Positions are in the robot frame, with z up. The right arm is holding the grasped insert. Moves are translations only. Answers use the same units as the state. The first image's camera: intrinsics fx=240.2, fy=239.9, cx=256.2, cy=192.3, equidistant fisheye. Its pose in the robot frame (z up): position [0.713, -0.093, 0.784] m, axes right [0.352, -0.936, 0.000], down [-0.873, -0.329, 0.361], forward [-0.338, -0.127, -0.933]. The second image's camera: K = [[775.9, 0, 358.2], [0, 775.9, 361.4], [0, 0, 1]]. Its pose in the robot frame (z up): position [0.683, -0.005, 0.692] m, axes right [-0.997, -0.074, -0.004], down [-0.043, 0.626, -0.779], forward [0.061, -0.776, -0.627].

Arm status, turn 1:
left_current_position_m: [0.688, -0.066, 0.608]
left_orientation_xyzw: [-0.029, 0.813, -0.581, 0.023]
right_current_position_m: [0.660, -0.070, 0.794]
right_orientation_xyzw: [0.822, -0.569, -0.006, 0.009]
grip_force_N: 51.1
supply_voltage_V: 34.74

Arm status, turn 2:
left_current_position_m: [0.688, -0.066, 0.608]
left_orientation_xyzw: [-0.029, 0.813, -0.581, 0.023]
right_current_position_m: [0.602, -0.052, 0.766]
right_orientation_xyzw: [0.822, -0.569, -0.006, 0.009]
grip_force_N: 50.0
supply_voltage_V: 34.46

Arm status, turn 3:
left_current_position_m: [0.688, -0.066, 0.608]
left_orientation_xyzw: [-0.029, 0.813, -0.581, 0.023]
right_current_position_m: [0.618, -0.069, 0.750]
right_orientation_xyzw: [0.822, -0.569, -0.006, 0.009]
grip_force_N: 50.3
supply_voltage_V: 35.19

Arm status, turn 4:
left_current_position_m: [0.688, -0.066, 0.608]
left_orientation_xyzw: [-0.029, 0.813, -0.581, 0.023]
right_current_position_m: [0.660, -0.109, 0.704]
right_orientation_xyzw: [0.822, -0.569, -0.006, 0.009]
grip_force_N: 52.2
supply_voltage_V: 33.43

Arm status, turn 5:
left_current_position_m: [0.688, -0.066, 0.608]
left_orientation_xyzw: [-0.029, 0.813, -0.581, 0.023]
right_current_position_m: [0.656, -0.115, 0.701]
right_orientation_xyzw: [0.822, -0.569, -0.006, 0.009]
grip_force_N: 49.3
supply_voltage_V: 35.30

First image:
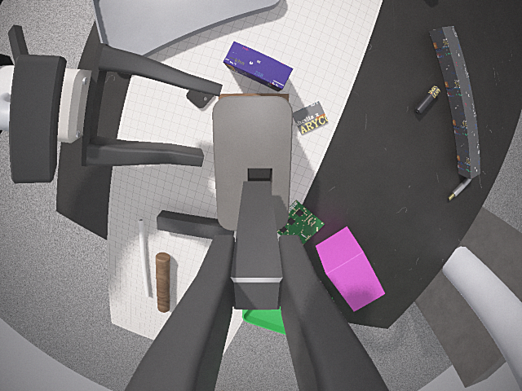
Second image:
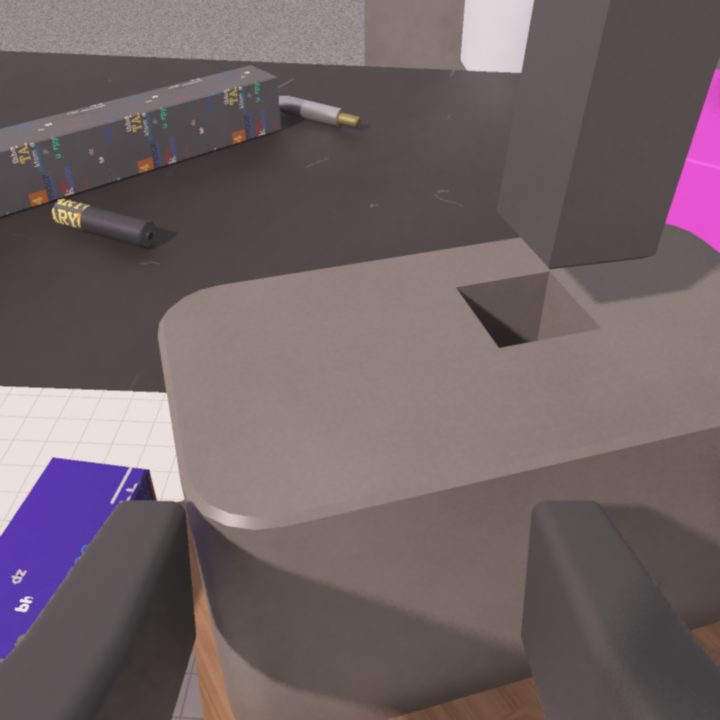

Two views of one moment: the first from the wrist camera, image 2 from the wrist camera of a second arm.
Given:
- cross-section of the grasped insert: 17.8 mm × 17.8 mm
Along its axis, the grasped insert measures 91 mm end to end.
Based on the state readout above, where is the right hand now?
[0.656, -0.115, 0.701]
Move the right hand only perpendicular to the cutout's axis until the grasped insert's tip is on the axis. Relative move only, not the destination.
[0.005, 0.000, 0.000]
